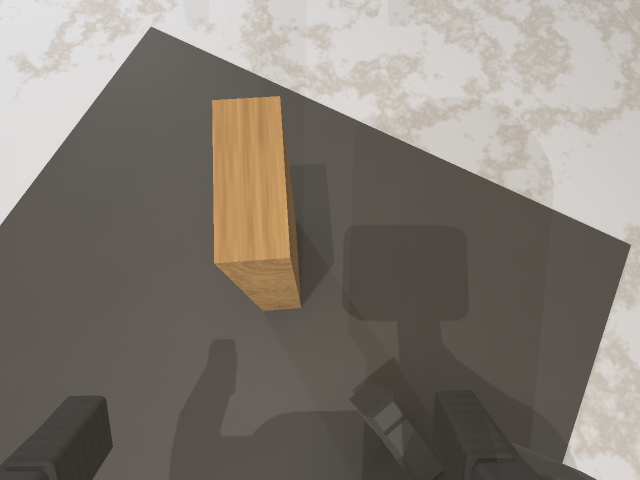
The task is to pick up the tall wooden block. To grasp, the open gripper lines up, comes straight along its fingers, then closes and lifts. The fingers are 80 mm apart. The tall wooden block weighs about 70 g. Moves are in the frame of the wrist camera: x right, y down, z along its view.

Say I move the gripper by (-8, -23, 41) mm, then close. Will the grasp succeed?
No

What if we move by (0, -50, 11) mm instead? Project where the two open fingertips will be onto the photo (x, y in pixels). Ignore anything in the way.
(130, 220) and (422, 218)

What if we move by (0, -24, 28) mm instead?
(155, 306) and (409, 303)
